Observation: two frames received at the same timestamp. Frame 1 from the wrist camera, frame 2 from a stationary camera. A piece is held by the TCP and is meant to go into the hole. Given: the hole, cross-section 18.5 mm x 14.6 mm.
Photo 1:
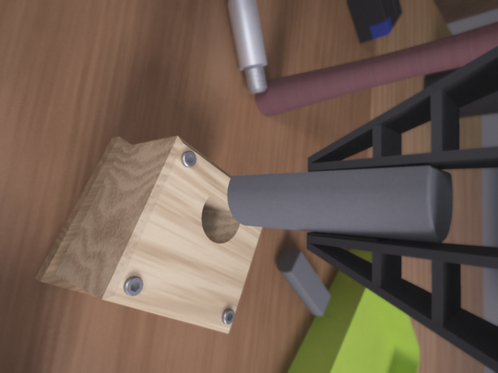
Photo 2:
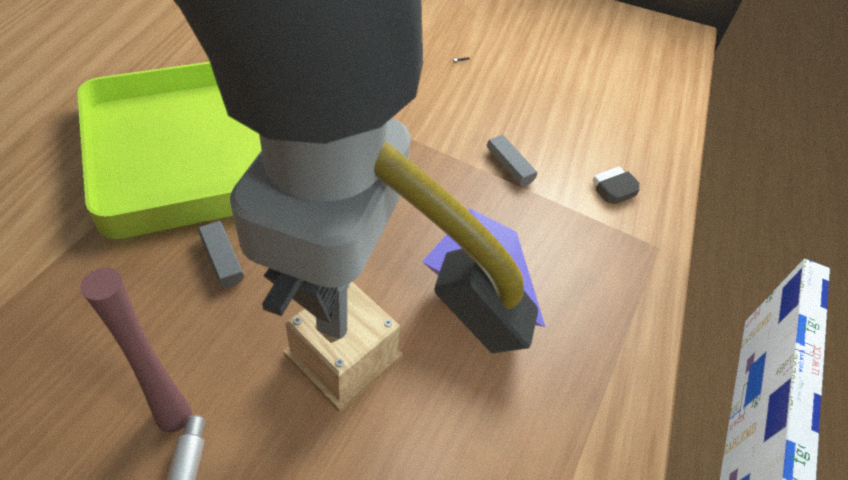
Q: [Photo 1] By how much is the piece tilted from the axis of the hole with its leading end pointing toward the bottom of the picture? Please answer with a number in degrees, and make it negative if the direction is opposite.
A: 0
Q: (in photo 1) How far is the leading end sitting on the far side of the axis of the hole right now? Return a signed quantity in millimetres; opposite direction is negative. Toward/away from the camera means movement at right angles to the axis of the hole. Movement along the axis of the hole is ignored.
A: -6.4
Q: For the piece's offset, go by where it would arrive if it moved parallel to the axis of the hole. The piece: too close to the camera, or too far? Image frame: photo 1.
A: Too close
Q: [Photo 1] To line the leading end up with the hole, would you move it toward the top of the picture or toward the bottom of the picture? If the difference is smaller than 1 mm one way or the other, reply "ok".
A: down
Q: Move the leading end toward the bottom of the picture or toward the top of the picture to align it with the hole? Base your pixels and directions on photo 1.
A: down
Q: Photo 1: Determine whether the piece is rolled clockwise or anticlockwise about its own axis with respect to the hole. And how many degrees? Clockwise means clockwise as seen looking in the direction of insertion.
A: anticlockwise, 25°
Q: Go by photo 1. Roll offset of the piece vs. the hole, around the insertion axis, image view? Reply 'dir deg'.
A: ccw 25
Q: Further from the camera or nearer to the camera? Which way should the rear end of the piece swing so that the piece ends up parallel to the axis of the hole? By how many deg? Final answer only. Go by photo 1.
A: 0°
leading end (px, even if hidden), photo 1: (248, 195)
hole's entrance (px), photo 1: (222, 216)
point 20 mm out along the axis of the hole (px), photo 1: (266, 219)
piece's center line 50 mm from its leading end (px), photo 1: (435, 195)
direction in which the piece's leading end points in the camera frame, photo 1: [-0.74, 0.02, 0.68]
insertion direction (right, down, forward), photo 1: [-0.74, 0.02, 0.68]
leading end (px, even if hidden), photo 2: (332, 328)
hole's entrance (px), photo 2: (328, 330)
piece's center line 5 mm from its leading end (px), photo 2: (332, 324)
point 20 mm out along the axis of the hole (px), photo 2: (327, 313)
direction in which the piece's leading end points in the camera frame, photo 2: [-0.09, 0.61, 0.79]
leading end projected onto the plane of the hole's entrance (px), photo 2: (332, 343)
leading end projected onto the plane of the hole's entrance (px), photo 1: (209, 194)
